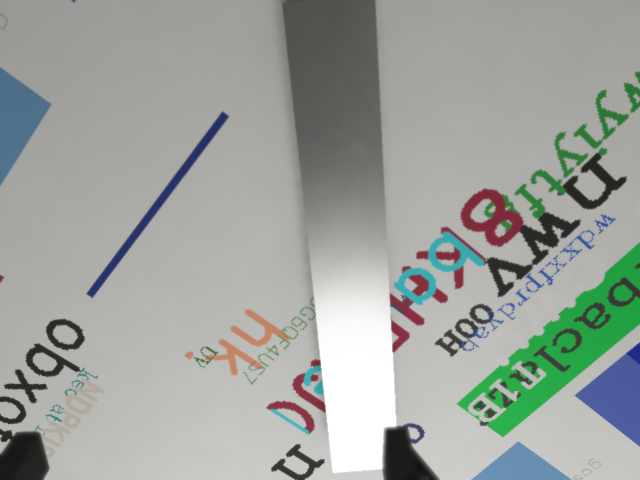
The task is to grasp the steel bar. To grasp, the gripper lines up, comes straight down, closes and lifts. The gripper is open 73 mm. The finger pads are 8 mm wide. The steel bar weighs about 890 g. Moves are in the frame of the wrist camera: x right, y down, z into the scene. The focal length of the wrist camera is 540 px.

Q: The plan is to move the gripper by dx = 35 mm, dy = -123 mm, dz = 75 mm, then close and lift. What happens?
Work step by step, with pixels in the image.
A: Open fingertips: (251, 21) and (456, 19)
Their height above the table: 6 mm
Way in: clear.
The fingers overlap it by 12 mm from their tips.
Width at the pads: 30 mm
Once gripped, the pads press on it head-on.
Weight: about 890 g
Center of mass: (348, 267), 96 mm horizontally from the middle of where it's gripped
That's more twist than the pads can resist.
Answer: It swings in the fingers, since they grip too far from its center of mass.

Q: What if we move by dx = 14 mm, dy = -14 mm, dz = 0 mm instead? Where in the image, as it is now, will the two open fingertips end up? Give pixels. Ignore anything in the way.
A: (112, 384) and (448, 379)

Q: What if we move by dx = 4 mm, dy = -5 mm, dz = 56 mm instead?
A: (146, 366) and (373, 363)

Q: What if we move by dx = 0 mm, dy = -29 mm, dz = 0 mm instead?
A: (46, 318) and (381, 314)

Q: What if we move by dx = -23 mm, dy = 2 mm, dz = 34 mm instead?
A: (24, 411) and (285, 407)

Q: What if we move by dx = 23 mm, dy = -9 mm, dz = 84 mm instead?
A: (220, 339) and (416, 336)

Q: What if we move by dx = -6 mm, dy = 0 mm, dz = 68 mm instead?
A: (130, 372) and (342, 369)
